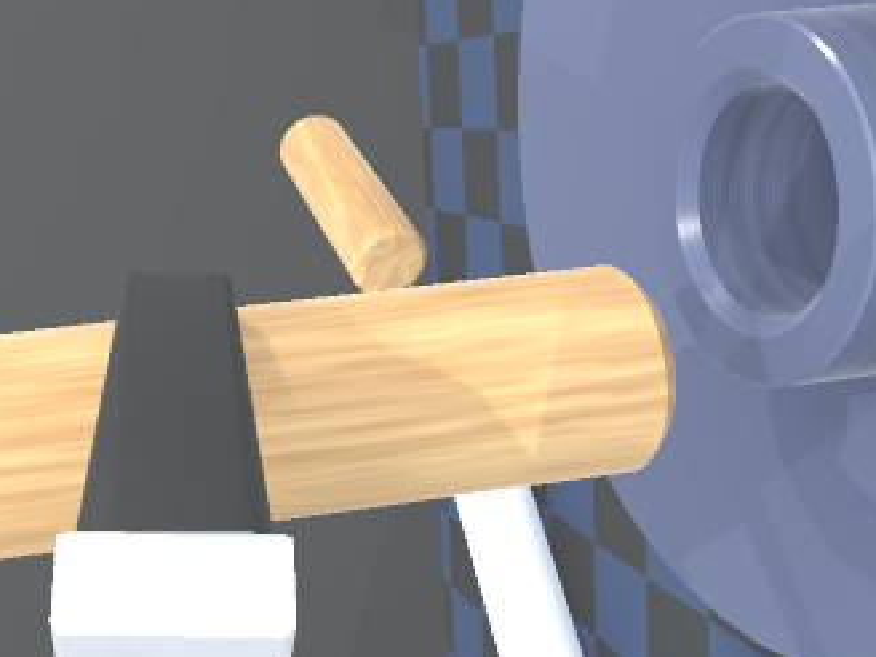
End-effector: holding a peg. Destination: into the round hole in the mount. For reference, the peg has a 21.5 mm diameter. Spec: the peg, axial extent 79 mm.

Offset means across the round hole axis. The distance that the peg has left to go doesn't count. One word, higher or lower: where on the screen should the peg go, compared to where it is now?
higher
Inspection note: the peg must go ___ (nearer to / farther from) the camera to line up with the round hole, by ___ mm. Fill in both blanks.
Nearer to, 3.7 mm
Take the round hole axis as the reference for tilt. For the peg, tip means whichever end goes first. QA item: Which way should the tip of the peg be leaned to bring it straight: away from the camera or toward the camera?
The tip should be leaned 2° away from the camera.
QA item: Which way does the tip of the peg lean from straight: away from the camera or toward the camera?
The tip leans 2° toward the camera.
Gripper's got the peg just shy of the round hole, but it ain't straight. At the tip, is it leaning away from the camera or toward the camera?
Toward
